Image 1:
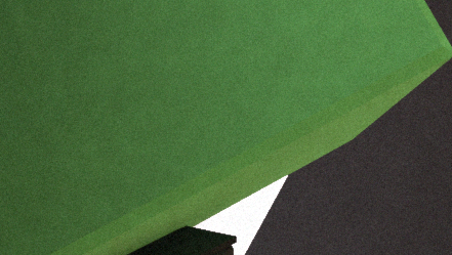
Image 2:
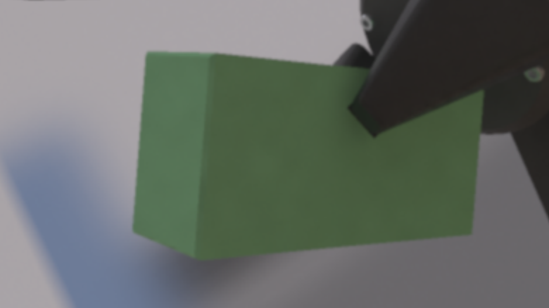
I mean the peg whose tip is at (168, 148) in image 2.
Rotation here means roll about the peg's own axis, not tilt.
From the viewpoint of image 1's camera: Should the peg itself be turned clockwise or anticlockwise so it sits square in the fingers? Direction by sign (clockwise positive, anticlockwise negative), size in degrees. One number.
28

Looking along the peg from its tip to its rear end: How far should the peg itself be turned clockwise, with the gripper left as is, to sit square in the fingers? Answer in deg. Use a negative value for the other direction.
-28
